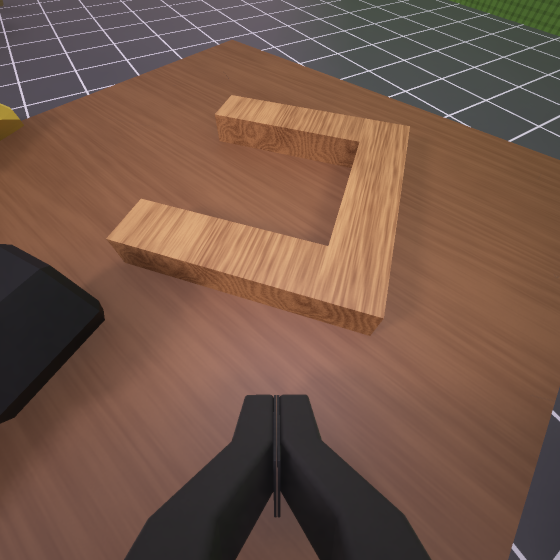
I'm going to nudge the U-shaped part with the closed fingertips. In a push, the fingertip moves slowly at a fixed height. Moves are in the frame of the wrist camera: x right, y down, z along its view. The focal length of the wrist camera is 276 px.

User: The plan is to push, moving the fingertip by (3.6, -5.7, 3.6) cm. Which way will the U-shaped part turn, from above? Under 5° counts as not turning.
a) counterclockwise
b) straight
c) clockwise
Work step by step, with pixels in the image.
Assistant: The push goes from (276, 421) to (355, 257).
In the image, it goes mostly up.
The center of mass is at (304, 191).
The push's line passes right of the center of mass.
Pushing up, right of the center of mass, turns it counterclockwise.
Answer: a

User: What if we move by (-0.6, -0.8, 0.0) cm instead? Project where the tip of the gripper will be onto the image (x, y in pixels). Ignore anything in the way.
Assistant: (259, 397)

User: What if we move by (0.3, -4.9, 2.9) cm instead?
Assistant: (285, 273)

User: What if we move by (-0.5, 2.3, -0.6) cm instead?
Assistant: (260, 503)

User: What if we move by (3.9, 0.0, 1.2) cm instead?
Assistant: (382, 404)
